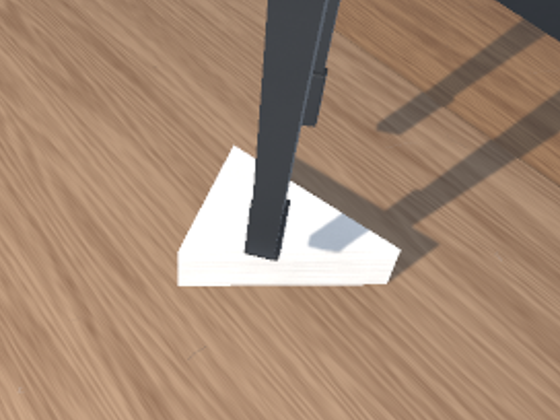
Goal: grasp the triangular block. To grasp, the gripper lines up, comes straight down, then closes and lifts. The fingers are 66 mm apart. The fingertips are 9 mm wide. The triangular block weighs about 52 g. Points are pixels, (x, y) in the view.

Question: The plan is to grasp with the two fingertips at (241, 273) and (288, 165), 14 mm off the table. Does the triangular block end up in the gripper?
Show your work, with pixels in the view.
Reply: Way in: clear.
The fingers overlap it by 8 mm from their tips.
Width at the pads: 49 mm
Once gripped, the pads press on it about 25° from head-on.
Weight: about 52 g
Center of mass: (266, 230), 2 mm horizontally from the middle of where it's gripped
The pads can hold that.
Answer: Yes
